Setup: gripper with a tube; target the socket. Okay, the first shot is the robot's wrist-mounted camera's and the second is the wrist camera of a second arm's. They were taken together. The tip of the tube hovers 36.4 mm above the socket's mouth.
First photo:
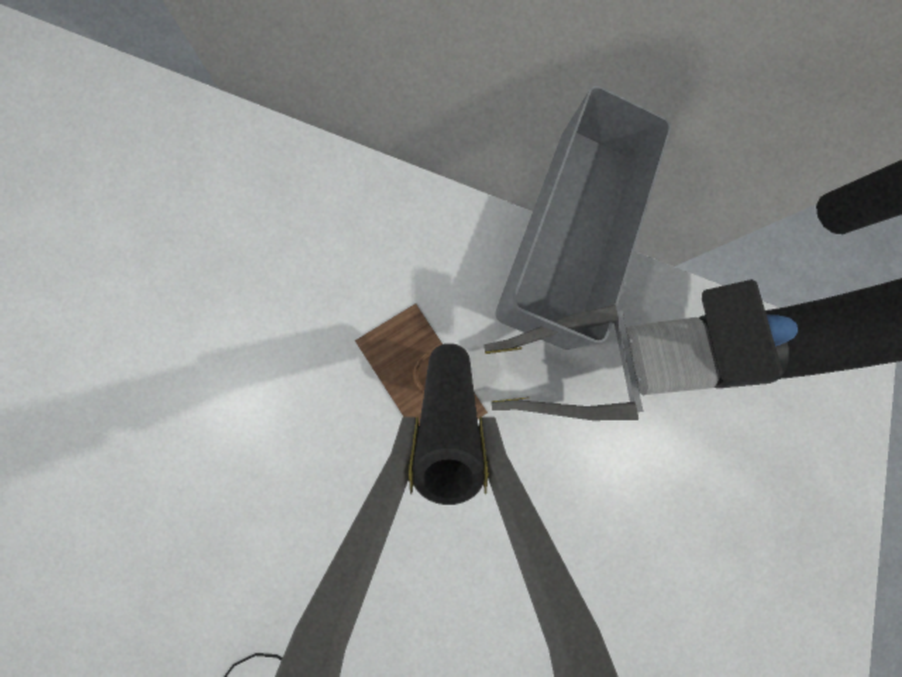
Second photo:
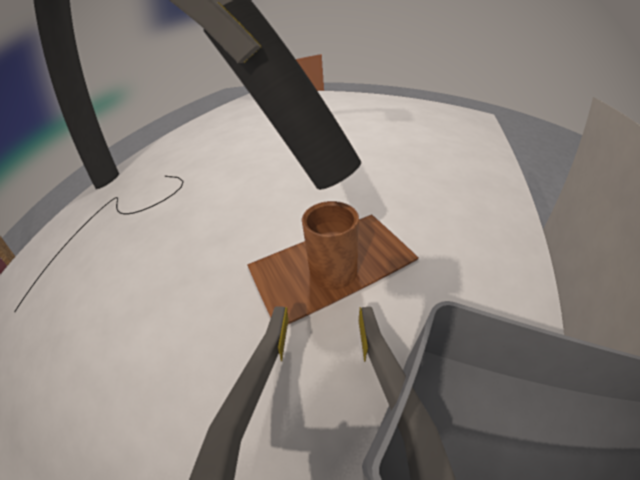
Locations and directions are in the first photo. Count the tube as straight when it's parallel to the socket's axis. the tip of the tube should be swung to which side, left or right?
left
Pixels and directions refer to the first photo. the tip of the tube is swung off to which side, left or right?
right
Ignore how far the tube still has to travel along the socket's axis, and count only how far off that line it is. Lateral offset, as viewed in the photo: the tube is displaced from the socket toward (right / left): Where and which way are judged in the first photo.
Right
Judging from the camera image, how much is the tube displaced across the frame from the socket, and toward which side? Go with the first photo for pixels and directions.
5.3 mm toward the right
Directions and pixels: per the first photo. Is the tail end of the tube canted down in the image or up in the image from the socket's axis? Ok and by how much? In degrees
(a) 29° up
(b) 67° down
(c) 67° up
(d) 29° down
d
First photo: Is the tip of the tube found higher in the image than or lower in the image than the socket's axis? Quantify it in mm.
7.1 mm higher
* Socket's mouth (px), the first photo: (437, 373)
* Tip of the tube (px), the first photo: (449, 362)
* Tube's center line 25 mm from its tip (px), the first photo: (449, 378)
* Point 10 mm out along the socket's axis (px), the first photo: (438, 373)
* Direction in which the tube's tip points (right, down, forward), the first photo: [0.00, -0.36, 0.93]
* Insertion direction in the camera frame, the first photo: [-0.13, 0.14, 0.98]
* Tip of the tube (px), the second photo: (338, 173)
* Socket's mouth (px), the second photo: (330, 216)
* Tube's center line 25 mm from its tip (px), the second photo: (315, 138)
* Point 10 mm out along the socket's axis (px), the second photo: (329, 205)
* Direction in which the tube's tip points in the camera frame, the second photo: [0.53, 0.71, 0.46]
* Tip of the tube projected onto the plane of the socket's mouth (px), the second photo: (340, 222)
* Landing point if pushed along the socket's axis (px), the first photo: (443, 365)
